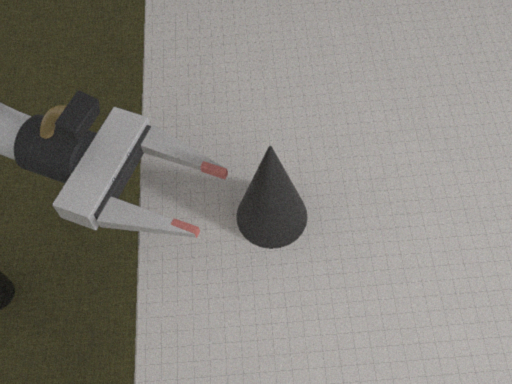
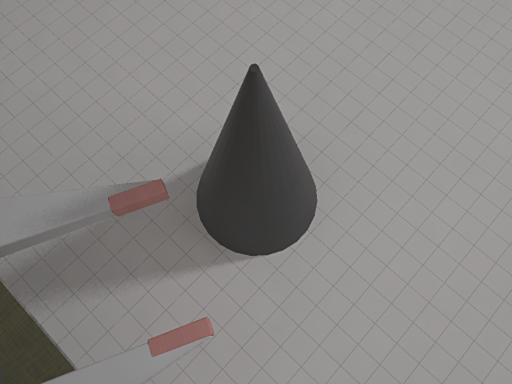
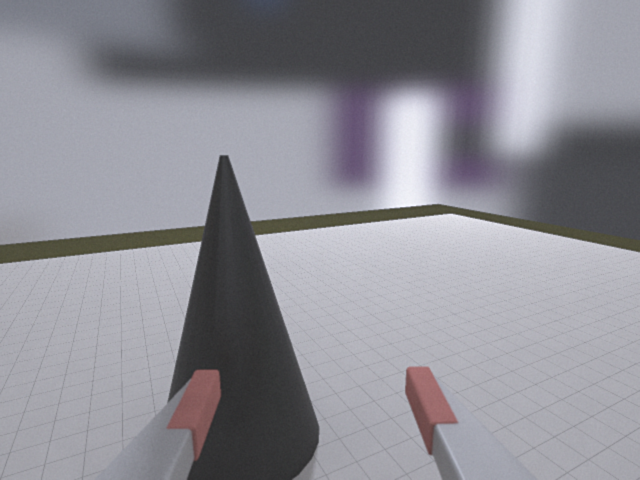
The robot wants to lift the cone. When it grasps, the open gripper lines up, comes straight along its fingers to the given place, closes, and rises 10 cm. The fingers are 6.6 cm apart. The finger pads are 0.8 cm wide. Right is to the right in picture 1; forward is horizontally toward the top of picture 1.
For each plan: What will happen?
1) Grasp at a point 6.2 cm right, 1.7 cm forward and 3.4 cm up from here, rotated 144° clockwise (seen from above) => It's held firmly, and lifts cleanly.
